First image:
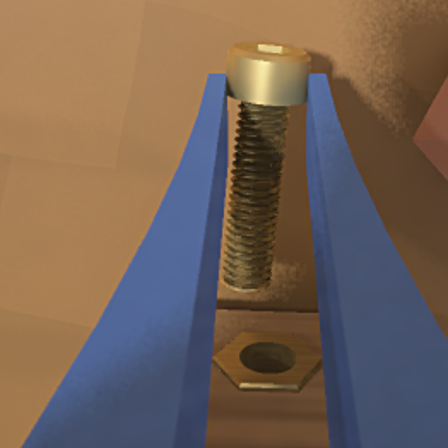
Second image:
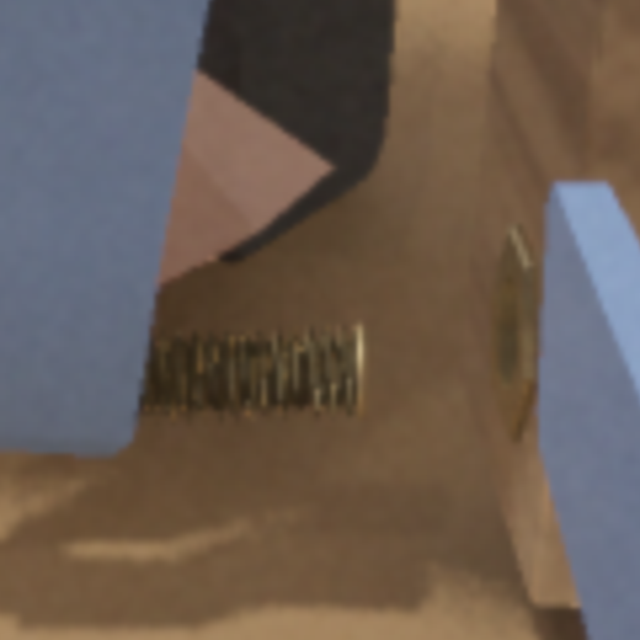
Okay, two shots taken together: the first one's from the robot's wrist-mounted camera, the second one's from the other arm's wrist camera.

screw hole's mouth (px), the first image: (268, 357)
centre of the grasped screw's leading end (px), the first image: (245, 283)
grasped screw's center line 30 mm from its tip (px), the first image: (265, 96)
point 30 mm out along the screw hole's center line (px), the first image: (278, 181)
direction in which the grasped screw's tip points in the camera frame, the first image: [-0.10, 0.97, 0.24]
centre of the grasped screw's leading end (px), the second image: (363, 371)
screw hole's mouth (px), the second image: (507, 331)
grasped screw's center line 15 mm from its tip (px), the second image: (174, 375)
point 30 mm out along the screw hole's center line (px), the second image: (135, 323)
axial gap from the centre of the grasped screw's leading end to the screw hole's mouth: 12 mm
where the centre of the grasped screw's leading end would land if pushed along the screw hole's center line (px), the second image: (513, 374)
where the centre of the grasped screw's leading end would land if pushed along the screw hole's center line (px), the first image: (242, 350)

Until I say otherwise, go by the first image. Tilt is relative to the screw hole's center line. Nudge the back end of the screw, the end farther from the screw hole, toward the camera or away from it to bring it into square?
Toward the camera

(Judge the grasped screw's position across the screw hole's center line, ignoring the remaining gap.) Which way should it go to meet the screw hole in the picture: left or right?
Right

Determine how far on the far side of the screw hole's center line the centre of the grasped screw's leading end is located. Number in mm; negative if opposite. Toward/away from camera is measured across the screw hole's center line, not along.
2

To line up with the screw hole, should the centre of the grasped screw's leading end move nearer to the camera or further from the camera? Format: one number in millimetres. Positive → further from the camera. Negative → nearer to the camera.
-2

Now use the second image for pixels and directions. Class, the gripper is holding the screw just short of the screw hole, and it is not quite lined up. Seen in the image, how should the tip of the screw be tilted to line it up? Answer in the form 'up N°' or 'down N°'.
down 2°

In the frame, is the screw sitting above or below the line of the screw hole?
Below

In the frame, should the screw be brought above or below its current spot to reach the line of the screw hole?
Above

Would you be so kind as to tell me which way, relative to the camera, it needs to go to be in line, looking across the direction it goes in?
Away from the camera

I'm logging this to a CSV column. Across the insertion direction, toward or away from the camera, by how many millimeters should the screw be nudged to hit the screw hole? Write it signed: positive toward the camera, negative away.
-3
